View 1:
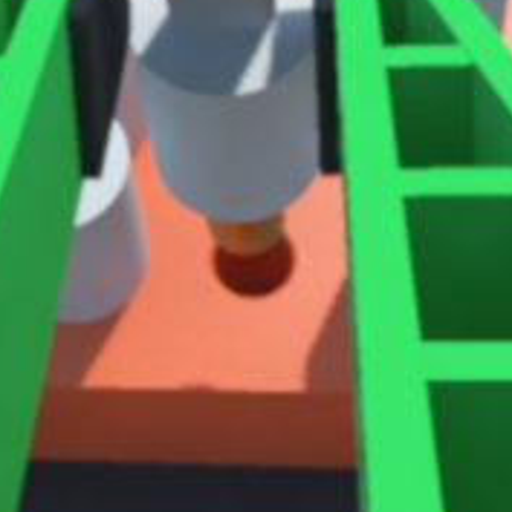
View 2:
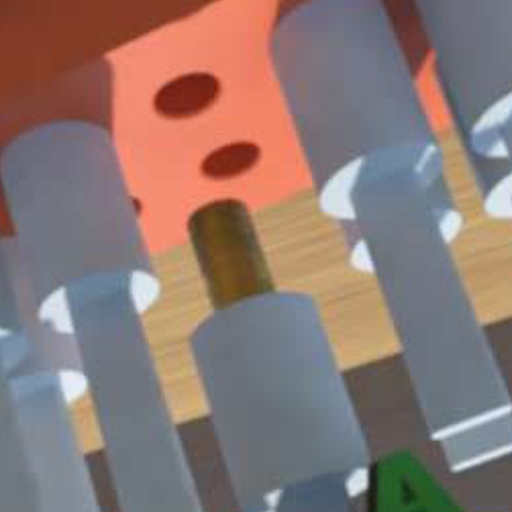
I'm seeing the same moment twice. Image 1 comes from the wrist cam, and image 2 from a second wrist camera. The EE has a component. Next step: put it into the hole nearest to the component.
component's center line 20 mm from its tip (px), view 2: (259, 345)
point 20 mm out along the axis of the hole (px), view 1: (244, 182)
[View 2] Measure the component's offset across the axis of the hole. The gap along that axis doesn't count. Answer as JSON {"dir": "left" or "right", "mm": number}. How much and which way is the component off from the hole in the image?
{"dir": "left", "mm": 1}
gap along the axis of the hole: 23 mm
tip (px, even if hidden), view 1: (246, 220)
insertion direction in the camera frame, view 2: [-0.29, -0.92, 0.26]
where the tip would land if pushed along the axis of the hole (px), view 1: (256, 305)
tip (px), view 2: (216, 215)
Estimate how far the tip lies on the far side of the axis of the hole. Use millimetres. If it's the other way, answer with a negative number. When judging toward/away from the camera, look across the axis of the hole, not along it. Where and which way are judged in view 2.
-6
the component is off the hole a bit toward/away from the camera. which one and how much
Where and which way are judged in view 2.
toward, 6 mm
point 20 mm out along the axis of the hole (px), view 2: (227, 214)
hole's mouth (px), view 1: (252, 258)
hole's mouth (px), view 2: (187, 96)
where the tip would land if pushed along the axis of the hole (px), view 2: (170, 77)
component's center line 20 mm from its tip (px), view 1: (235, 130)
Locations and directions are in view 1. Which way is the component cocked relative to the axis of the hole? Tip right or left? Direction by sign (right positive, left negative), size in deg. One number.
0
